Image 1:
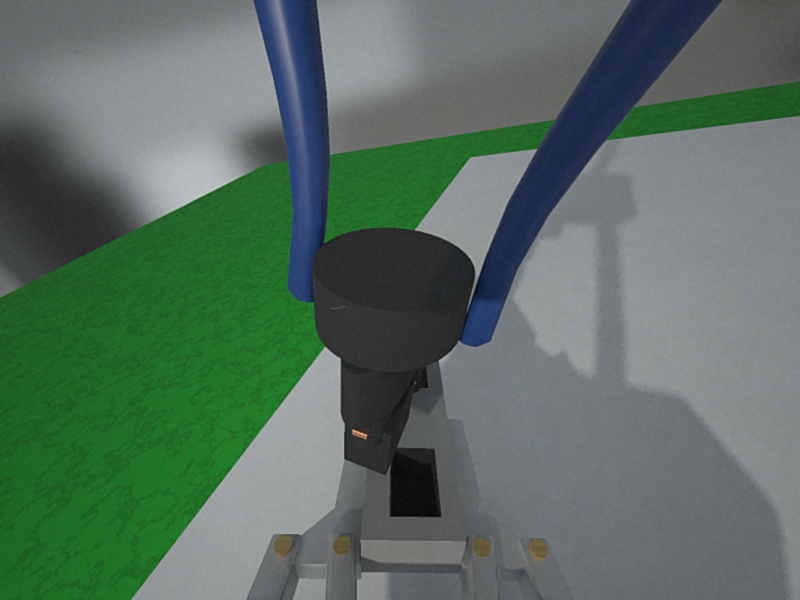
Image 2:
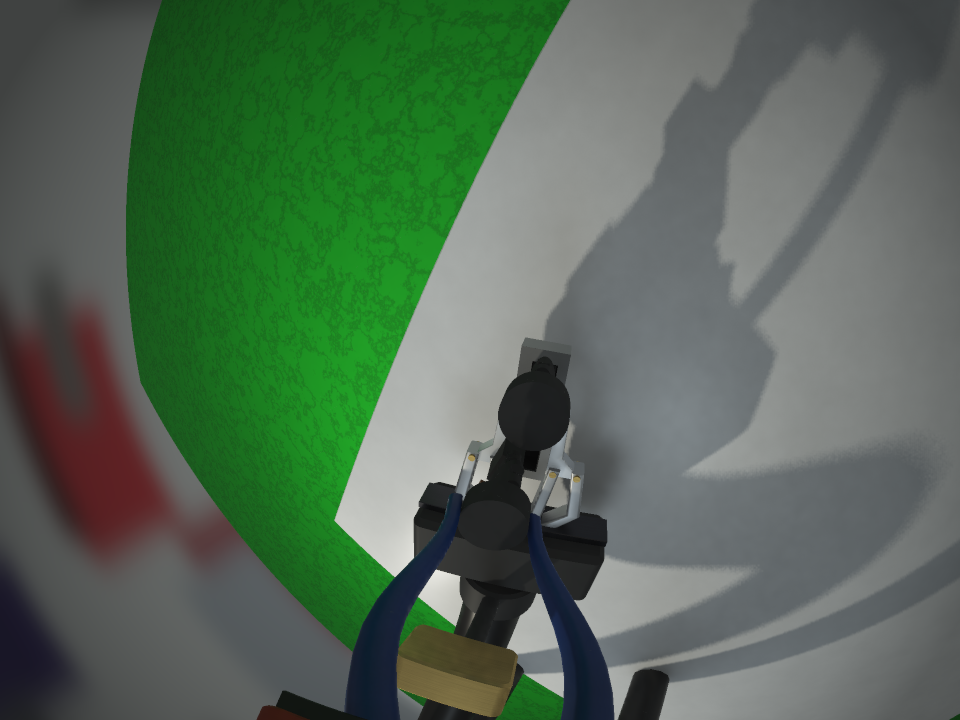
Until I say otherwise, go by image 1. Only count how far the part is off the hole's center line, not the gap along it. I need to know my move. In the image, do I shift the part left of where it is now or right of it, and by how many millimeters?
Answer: Right of it, 10.8 mm

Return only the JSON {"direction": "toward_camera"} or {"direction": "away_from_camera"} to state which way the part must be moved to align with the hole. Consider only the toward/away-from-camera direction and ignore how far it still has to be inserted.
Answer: {"direction": "toward_camera"}

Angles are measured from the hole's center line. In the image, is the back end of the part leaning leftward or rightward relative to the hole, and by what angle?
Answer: Rightward, 3°

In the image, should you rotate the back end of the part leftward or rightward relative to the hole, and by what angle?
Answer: Leftward, 3°

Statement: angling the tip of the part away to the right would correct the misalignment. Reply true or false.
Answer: true

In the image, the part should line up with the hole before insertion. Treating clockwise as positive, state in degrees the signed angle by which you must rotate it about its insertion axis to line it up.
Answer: -19°

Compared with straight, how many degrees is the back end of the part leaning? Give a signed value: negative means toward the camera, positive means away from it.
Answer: -4°

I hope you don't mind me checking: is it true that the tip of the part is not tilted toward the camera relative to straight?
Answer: Yes

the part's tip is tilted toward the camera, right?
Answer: no

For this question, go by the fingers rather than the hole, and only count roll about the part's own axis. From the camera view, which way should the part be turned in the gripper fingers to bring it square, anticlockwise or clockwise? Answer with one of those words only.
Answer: anticlockwise
